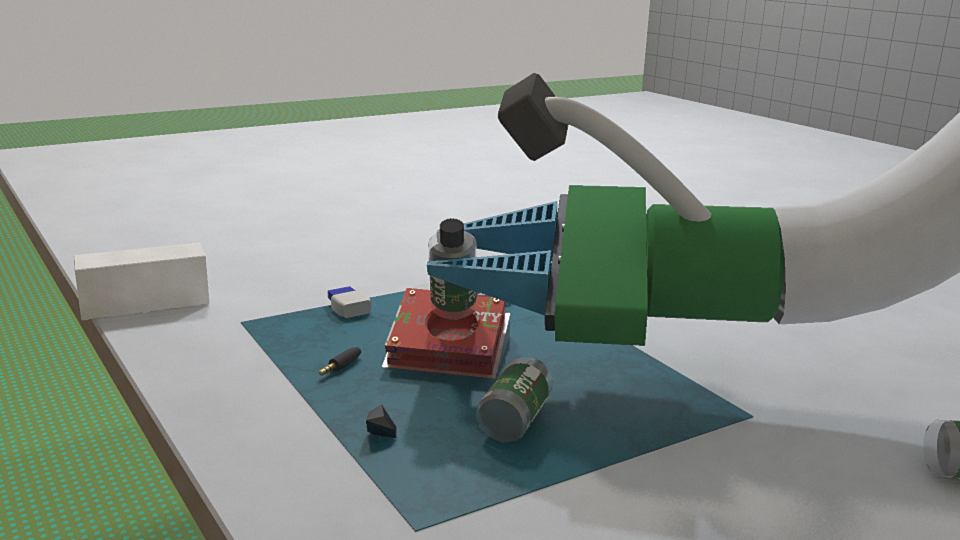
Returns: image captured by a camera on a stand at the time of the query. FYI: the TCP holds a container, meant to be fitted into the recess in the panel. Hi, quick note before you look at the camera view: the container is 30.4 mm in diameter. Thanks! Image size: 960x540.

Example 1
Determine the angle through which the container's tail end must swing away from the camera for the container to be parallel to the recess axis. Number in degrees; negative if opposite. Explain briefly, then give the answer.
If it were straight, the container would be seen about 50° from end-on
It's seen about 49° from end-on
Its tail end leans 50 - 49 = 1° closer to the camera, so its leading end points farther from the camera
Answer: +1
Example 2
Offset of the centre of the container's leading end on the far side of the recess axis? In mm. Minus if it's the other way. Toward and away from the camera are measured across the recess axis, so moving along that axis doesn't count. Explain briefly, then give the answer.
Leading end at (453, 306), recess at (452, 321)
Gap along the axis ≈ 8.6 mm
Pushed straight in, it lands at (454, 316)
Its miss has a component of 5.5 px farther from the camera
Scale that way ≈ 0.97 px/mm
Offset = 5.5 / 0.97 = 5.7 mm
Answer: +5.7
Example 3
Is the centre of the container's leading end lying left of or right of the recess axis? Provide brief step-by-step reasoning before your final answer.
Leading end at (453, 306), recess at (452, 321)
Gap along the axis ≈ 8.6 mm
Pushed straight in, it lands at (454, 316)
Its miss has a component of 2.4 px right
Scale that way ≈ 1.5 px/mm
Offset = 2.4 / 1.5 = 1.6 mm
Answer: right
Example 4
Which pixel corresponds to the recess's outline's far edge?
(451, 305)
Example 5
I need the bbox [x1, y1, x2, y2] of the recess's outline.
[426, 305, 477, 338]
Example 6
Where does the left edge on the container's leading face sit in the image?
(434, 307)
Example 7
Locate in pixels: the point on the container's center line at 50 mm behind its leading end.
(452, 246)
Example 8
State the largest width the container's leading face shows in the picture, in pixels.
40 px
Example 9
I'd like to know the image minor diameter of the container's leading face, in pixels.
26 px
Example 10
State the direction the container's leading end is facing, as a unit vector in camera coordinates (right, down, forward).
[0.00, 0.78, 0.62]
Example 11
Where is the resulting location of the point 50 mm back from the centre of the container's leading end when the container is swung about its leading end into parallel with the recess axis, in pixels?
(450, 245)
